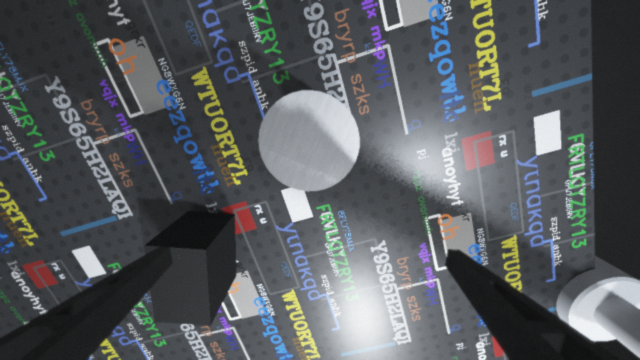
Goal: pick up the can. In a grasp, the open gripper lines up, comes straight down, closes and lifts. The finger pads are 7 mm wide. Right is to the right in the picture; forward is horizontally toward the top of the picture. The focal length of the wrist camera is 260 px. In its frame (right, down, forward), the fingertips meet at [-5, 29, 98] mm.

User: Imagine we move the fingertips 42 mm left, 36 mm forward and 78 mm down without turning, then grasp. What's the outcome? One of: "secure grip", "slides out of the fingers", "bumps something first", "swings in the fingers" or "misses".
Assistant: bumps something first

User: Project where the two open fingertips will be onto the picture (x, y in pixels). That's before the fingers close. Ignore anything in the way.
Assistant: [166, 135] and [331, 135]

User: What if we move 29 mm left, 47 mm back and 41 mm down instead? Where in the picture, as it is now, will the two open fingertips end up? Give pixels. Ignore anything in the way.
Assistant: [174, 285] and [352, 287]

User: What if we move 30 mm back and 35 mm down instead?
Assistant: [216, 268] and [409, 270]
